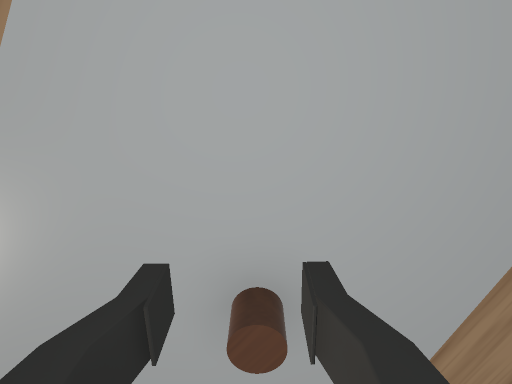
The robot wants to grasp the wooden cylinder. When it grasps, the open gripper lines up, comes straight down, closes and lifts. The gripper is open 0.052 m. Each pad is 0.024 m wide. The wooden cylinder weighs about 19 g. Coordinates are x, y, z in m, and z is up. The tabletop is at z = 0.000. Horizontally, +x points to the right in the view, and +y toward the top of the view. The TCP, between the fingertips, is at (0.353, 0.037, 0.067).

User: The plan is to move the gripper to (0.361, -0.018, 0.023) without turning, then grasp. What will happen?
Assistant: It's held firmly, and lifts cleanly.

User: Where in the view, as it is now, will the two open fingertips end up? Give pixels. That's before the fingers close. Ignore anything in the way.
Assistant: (213, 325) and (302, 324)

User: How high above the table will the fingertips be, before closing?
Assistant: 0.023 m

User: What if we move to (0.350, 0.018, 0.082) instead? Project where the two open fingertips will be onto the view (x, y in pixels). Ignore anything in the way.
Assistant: (159, 354) and (296, 352)

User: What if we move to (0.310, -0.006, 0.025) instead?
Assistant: (121, 310) and (213, 309)
